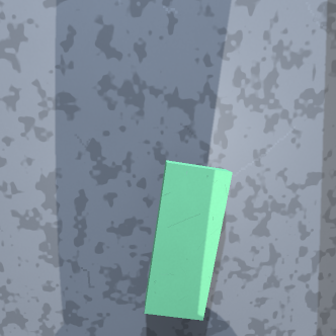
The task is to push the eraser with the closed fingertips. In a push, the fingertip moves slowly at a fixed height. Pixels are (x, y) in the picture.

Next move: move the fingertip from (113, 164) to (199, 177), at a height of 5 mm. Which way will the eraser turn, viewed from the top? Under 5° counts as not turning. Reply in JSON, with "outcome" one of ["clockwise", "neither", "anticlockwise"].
{"outcome": "clockwise"}
